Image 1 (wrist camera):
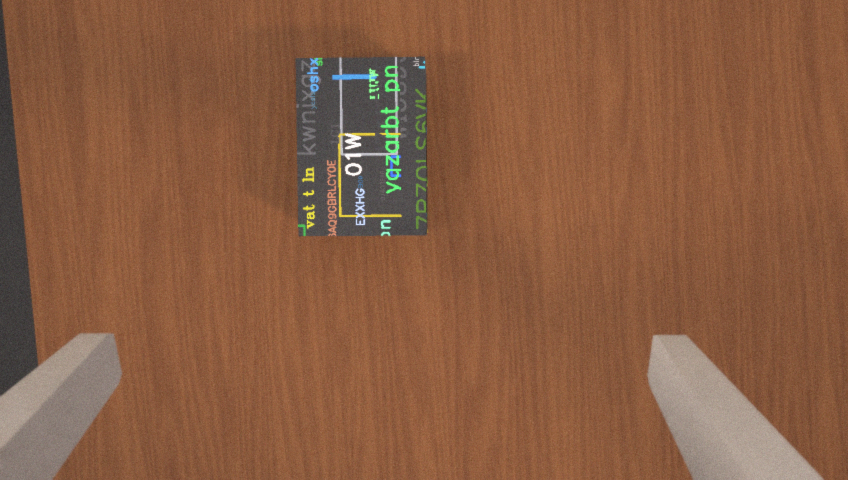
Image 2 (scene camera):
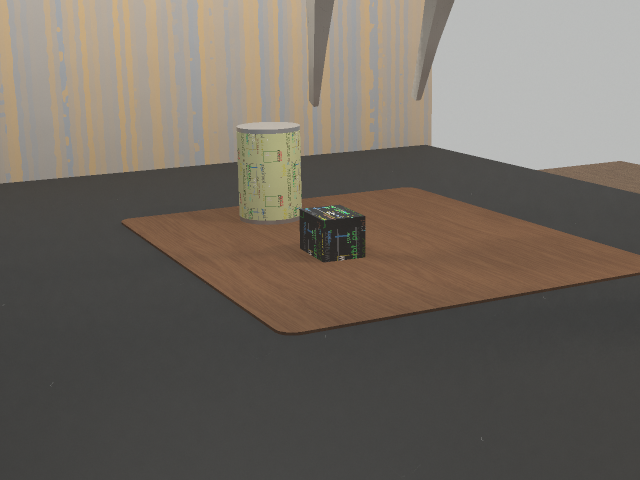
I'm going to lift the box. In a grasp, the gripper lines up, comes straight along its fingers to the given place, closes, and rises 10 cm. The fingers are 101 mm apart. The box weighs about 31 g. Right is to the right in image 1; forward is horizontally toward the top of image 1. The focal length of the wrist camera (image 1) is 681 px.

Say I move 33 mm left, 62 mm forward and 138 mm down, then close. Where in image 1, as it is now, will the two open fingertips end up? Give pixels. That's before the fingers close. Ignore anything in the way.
(195, 121) and (454, 120)

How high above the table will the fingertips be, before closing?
19 mm

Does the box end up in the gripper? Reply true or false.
true

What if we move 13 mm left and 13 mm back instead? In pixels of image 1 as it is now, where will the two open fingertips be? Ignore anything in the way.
(52, 420) and (581, 422)

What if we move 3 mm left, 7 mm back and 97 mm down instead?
(245, 313) and (550, 314)

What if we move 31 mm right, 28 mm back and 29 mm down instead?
(309, 447) and (742, 449)
